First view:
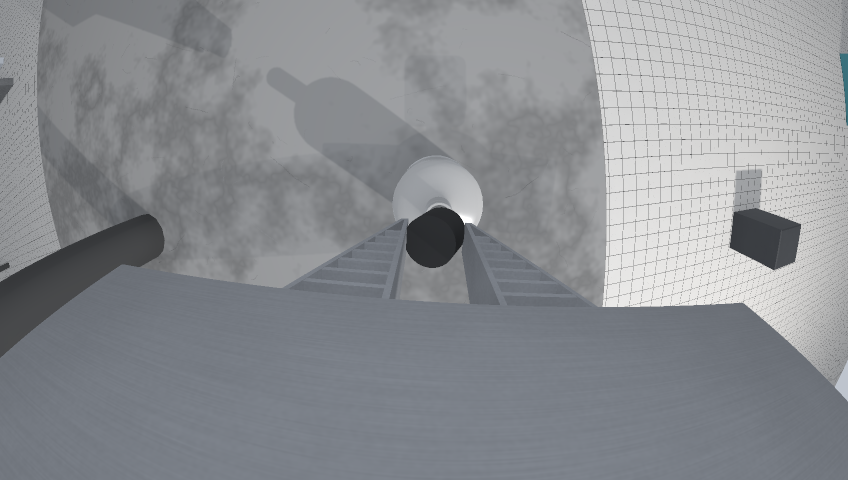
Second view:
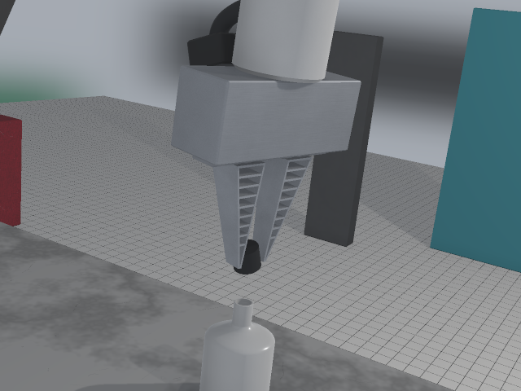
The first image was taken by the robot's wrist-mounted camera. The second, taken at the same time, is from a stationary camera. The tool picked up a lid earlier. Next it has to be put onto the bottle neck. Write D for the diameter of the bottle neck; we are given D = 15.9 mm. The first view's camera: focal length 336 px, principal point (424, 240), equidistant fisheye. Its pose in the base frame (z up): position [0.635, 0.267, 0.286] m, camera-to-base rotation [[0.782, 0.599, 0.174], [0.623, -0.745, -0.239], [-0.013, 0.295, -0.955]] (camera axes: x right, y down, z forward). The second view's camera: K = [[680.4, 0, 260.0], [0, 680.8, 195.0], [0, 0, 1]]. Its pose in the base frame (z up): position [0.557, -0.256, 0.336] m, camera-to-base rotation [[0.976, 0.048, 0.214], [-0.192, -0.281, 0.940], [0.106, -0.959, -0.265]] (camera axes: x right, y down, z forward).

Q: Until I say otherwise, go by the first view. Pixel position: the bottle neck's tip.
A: (439, 216)
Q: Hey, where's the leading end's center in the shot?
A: (442, 231)
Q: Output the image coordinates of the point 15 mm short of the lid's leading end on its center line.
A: (432, 240)
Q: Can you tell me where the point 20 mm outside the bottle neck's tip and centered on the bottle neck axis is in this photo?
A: (440, 226)
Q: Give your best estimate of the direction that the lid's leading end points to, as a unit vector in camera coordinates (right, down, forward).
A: [0.33, -0.27, 0.90]
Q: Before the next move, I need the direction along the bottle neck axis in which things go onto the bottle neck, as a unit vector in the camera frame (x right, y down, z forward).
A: [0.01, -0.30, 0.96]
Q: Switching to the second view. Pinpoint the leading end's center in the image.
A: (247, 266)
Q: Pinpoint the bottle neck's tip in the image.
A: (243, 302)
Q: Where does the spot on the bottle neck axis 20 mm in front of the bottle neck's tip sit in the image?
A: (246, 279)
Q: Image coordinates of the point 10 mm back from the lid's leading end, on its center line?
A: (245, 256)
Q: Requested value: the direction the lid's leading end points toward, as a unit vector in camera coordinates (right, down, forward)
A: [0.11, 0.87, 0.49]
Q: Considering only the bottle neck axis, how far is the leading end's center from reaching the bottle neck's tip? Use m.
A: 0.031 m
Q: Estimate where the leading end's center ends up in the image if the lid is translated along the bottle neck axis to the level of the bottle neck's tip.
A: (243, 301)
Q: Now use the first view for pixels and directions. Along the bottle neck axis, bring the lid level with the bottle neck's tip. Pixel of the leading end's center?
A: (440, 215)
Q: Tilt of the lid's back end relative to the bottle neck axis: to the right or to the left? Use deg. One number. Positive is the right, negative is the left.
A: -19
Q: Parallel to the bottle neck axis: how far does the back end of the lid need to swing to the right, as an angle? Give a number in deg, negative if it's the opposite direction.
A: 19
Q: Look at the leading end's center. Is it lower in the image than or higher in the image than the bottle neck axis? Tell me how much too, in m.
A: Higher, 0.001 m
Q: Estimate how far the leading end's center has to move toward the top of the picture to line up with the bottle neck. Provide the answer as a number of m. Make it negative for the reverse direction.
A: -0.001
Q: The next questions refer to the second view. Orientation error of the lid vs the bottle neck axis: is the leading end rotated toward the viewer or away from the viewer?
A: Away
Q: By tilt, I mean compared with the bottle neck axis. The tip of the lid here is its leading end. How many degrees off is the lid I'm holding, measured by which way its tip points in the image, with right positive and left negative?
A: 12°
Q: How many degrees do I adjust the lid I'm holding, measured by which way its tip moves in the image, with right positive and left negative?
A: -12°
